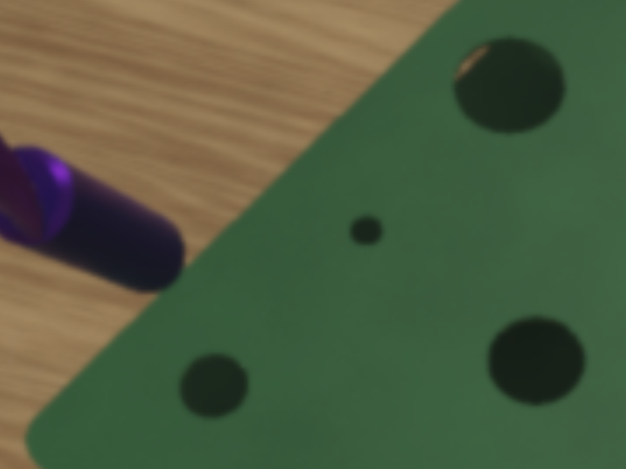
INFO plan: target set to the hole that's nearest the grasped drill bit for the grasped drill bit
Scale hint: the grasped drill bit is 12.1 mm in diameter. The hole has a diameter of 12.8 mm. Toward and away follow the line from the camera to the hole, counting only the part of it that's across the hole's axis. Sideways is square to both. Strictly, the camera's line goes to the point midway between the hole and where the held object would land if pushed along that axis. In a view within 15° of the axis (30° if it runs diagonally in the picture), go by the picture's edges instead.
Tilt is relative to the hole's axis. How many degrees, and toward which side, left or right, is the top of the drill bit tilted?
15 degrees, left
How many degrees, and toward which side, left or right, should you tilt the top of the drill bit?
15 degrees, right
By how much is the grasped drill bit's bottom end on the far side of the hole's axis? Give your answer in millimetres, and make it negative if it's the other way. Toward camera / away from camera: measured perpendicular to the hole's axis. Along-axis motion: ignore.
0
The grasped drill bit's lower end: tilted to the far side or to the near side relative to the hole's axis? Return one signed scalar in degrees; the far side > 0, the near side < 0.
15
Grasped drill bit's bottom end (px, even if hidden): (150, 254)
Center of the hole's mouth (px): (213, 385)
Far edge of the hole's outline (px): (200, 356)
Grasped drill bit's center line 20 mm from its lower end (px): (94, 228)
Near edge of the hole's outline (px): (227, 414)
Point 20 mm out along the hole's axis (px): (188, 333)
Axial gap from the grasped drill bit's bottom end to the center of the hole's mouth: 45 mm
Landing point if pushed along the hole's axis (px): (213, 386)
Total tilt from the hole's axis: 21°
